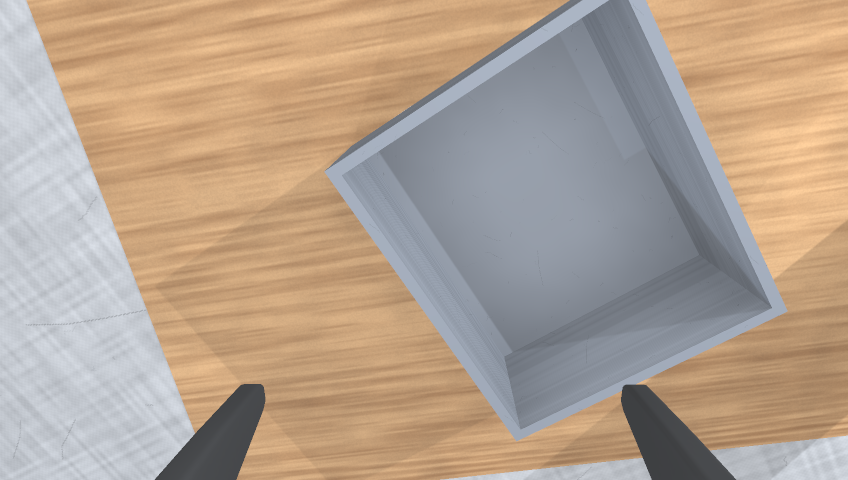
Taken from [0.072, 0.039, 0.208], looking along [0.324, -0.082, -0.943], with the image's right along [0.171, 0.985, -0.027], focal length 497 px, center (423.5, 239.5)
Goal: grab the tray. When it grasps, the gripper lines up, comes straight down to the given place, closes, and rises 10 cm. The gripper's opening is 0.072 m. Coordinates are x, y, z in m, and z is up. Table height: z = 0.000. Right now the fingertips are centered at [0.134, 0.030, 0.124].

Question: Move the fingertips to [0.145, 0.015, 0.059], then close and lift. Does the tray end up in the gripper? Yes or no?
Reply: No

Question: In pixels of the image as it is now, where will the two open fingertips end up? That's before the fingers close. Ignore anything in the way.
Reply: [297, 306] and [511, 305]
